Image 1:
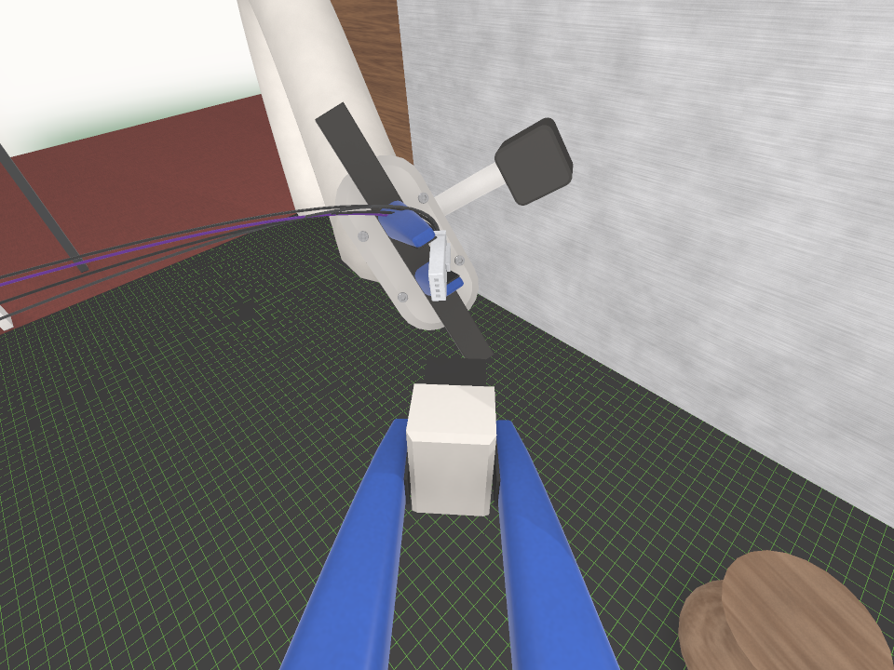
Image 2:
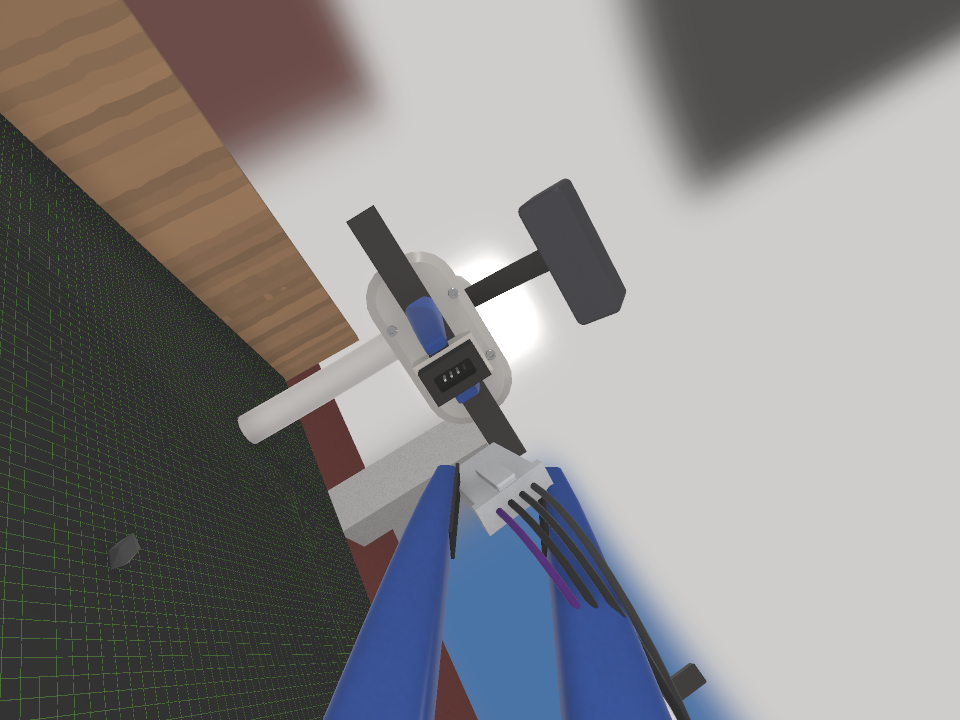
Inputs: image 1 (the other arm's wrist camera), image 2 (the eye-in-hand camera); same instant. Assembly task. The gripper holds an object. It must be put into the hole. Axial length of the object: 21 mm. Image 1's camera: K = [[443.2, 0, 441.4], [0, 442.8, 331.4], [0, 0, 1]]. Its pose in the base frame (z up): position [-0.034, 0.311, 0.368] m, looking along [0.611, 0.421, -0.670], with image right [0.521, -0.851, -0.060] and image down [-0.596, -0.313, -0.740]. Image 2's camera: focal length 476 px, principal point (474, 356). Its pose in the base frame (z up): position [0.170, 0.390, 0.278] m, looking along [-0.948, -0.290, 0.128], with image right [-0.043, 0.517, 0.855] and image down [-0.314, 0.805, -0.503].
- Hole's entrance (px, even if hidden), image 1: (455, 391)
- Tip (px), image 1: (437, 288)
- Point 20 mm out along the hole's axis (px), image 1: (458, 340)
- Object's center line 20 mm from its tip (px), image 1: (439, 248)
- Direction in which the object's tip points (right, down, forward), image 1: [-0.03, 0.78, -0.63]
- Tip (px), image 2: (474, 467)
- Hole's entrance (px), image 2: (455, 375)
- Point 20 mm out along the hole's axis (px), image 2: (459, 389)
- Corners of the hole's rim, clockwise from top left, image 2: (432, 379), (468, 356), (477, 371), (442, 393)
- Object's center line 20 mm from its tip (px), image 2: (513, 496)
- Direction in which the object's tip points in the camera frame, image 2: [-0.34, -0.04, 0.94]
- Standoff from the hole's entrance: 54 mm
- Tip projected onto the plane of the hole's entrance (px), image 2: (457, 403)
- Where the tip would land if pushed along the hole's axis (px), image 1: (420, 403)
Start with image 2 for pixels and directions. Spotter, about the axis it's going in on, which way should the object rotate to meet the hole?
Counterclockwise
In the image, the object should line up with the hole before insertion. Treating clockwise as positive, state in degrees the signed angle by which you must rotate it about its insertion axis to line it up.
-3.2°
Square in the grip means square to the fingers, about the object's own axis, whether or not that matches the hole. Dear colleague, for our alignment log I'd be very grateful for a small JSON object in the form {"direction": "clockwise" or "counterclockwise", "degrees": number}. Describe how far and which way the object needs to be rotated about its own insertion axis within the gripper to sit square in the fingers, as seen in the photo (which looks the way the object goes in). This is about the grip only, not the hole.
{"direction": "clockwise", "degrees": 29.8}
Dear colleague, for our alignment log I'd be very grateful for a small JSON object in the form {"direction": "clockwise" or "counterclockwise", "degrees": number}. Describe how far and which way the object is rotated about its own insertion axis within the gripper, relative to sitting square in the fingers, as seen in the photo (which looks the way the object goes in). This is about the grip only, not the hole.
{"direction": "counterclockwise", "degrees": 29.8}
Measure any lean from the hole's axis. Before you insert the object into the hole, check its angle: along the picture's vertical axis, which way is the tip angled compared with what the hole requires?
Down
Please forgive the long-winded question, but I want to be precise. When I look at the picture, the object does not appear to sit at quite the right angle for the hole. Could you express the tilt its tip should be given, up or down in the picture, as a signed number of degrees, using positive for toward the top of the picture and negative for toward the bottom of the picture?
+6.7°
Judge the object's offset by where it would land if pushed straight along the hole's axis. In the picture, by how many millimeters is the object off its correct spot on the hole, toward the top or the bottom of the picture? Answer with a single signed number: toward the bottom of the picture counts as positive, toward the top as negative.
+9 mm
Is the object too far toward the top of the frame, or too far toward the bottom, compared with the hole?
Too far toward the bottom
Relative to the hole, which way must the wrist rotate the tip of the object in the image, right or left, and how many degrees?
Right, 14.2 degrees
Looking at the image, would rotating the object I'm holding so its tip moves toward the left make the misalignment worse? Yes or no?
Yes
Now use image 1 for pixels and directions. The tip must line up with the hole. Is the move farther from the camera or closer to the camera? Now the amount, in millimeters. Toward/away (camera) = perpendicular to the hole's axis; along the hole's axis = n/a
Closer, 5 mm
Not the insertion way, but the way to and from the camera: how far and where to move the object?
5 mm closer to the camera
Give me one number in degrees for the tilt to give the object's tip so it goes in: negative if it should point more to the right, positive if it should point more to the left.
+3.0°
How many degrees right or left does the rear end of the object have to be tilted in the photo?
3.0° right.
